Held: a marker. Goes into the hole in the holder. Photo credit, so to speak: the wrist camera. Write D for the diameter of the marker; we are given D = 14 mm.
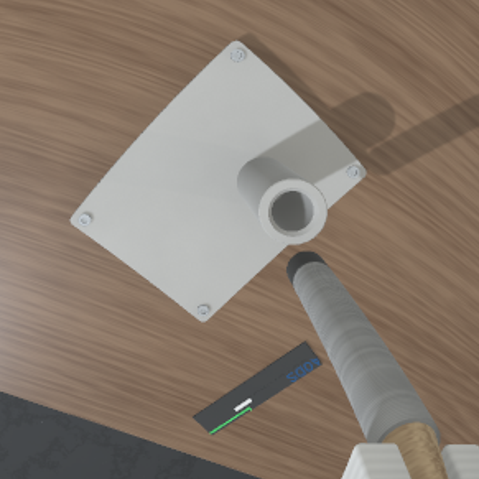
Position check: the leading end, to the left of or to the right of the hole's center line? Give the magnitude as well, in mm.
right, 6.5 mm

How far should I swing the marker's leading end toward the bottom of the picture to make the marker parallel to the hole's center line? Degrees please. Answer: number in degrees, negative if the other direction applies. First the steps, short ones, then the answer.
Leading end at [305, 268]
50 mm back along its center line: [347, 335]
If it were straight, that would be at [352, 338]
The difference has a component of 2.6 px toward the top of the picture
At about 3.4 px/mm, that's 2.6 / 3.4 = 0.8 mm
Its rear end leans asin(0.8 / 50) = 1° that way, so its leading end points toward the bottom of the picture
Final answer: -1

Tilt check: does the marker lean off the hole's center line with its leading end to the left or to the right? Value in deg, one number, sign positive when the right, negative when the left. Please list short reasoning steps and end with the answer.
Leading end at [305, 268]
50 mm back along its center line: [347, 335]
If it were straight, that would be at [352, 338]
The difference has a component of 5.3 px to the left
At about 3.49 px/mm, that's 5.3 / 3.49 = 1.5 mm
Its rear end leans asin(1.5 / 50) = 2° that way, so its leading end points to the right
Final answer: 2

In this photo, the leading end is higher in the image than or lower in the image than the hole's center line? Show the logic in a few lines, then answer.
Leading end at [305, 268], hole at [293, 212]
Gap along the axis ≈ 0.4 mm
Pushed straight in, it lands at [305, 268]
Its miss has a component of 54.7 px toward the bottom of the picture
Scale that way ≈ 2.75 px/mm
Offset = 54.7 / 2.75 = 19.9 mm
Final answer: lower
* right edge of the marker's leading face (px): [321, 270]
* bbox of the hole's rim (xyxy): [272, 191, 314, 232]
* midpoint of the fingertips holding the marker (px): [408, 468]
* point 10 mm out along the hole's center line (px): [301, 220]
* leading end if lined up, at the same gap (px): [294, 212]
